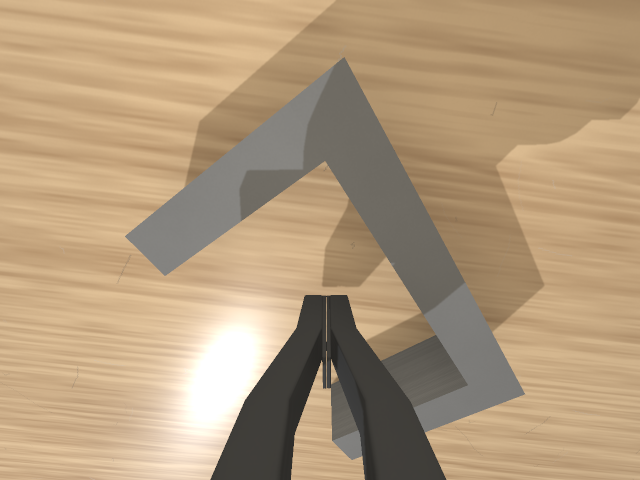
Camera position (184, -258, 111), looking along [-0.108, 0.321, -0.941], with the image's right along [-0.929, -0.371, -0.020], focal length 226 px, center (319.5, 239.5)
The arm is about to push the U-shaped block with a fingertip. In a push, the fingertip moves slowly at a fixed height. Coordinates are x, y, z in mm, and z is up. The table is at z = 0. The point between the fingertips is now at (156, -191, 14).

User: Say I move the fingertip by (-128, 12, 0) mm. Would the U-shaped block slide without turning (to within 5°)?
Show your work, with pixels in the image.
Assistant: The push goes from (326, 310) to (518, 395).
In the image, it goes mostly right.
The center of mass is at (372, 287).
The push's line passes below the center of mass.
Pushing right, below the center of mass, turns it counterclockwise.
Answer: No.
